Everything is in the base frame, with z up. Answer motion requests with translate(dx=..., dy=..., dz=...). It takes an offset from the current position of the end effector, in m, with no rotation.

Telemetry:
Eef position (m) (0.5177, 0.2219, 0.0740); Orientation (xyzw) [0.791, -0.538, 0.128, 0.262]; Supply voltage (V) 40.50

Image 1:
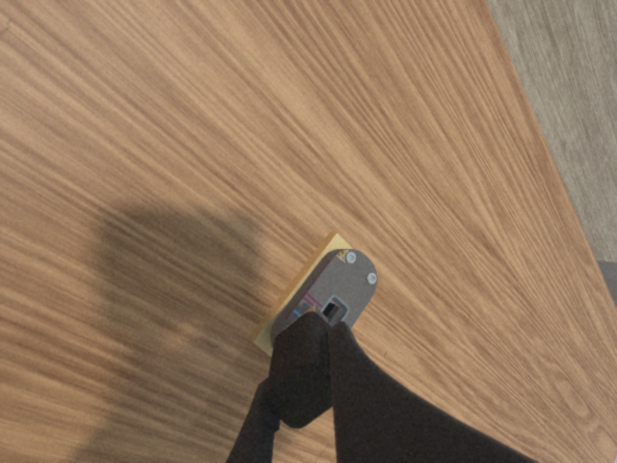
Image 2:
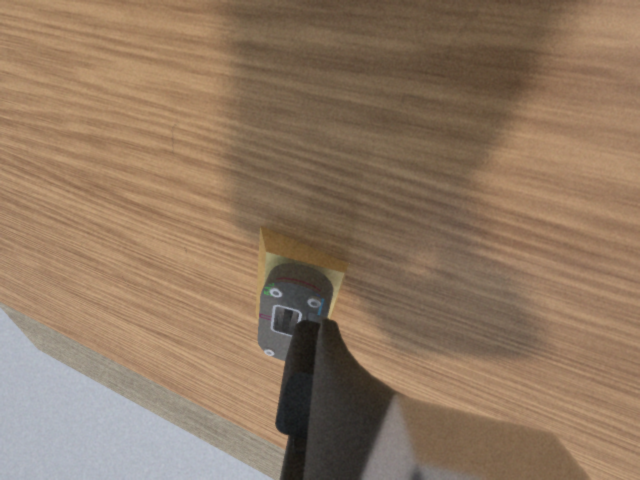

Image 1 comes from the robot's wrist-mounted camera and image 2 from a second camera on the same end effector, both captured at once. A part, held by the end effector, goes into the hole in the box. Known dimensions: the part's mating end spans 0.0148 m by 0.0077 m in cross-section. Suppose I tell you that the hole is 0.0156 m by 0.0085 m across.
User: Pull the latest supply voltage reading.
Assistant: 40.50 V
